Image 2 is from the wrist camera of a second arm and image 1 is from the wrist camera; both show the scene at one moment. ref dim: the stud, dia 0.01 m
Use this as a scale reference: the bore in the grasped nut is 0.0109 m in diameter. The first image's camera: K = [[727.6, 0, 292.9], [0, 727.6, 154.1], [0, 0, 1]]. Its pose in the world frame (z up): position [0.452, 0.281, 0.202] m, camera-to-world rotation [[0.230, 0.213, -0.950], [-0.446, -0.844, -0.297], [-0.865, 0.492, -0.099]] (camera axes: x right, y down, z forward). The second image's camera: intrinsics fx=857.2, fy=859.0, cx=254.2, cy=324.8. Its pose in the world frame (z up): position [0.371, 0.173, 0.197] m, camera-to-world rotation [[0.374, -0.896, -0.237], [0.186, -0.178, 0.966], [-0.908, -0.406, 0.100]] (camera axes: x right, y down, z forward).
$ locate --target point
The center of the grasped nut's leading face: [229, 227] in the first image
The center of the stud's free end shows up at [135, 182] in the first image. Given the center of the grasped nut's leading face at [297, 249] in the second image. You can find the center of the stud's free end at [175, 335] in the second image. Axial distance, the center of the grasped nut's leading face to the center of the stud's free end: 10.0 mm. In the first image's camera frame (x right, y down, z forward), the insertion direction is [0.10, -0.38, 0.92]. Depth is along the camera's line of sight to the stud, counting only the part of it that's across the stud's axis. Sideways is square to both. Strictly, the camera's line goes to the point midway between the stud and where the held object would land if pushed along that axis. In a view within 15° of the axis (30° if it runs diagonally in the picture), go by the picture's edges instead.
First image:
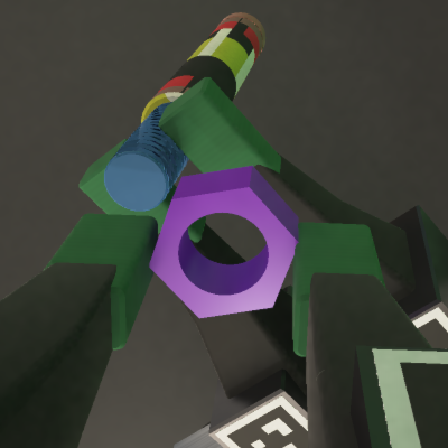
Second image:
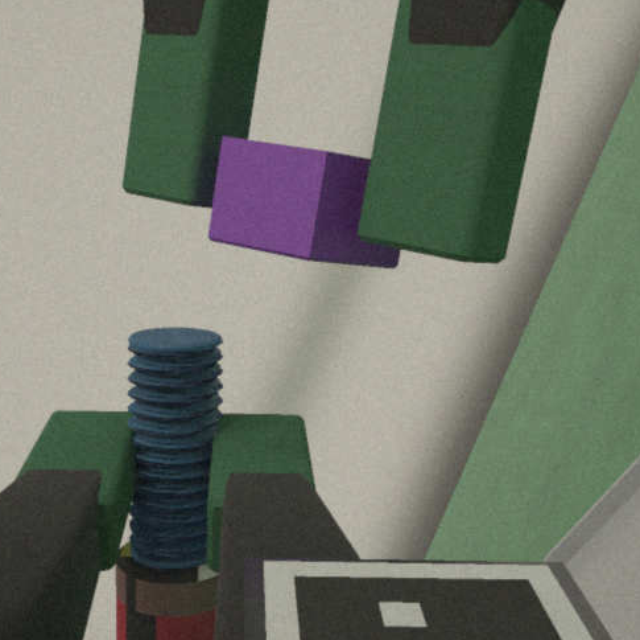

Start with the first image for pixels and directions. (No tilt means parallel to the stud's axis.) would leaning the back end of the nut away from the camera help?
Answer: yes

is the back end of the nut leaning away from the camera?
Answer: no

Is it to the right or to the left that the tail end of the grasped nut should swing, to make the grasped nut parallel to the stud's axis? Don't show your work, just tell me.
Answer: left

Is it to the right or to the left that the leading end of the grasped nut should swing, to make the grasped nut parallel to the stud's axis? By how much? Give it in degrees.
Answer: 2.7° right
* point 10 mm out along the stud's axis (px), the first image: [112, 213]
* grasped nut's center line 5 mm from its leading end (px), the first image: [225, 242]
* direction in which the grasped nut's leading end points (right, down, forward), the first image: [0.00, -0.30, 0.96]
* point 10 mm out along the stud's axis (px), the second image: [175, 237]
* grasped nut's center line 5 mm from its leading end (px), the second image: [307, 193]
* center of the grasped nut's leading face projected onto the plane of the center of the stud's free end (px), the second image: [294, 360]
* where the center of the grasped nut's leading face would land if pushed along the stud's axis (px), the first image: [241, 194]

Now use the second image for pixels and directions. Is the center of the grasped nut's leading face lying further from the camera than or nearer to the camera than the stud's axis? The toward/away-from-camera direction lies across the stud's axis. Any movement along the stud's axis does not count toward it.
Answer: nearer

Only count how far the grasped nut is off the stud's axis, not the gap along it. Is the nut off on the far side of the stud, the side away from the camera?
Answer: No

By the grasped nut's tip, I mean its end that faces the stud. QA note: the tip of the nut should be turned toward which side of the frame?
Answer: Right

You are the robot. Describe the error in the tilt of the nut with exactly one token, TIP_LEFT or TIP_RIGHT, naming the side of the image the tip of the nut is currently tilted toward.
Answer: TIP_LEFT
